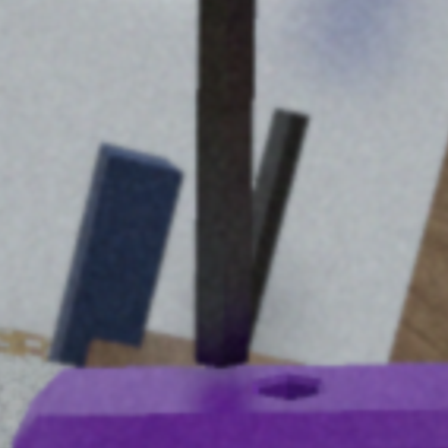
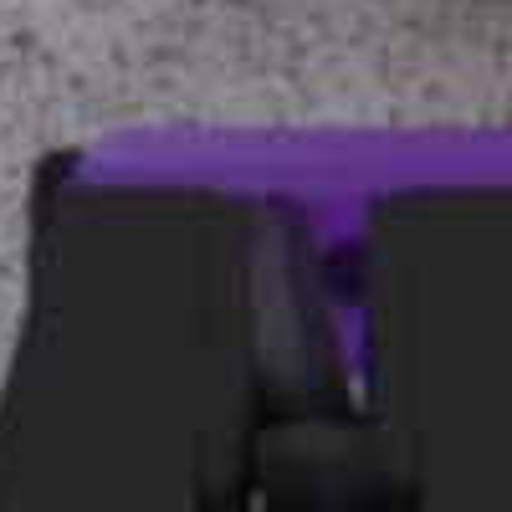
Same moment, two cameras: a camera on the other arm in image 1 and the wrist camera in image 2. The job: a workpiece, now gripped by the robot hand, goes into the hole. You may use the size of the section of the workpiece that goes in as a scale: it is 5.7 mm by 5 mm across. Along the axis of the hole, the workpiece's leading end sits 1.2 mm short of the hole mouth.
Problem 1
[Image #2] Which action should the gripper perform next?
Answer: Twist the workpiece 2° clockwise, as seen from its tail end. Shift the workpiece 5.9 mm right and 4.2 mm down in the image. Then push it straight in.
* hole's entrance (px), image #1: (288, 386)
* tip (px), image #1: (221, 360)
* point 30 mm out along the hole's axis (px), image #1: (288, 35)
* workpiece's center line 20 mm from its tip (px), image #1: (224, 138)
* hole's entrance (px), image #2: (349, 274)
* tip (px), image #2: (274, 223)
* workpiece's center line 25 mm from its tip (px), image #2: (284, 289)
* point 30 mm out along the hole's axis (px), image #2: (368, 356)
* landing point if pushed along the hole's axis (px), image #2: (274, 221)
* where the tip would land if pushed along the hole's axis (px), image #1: (221, 372)
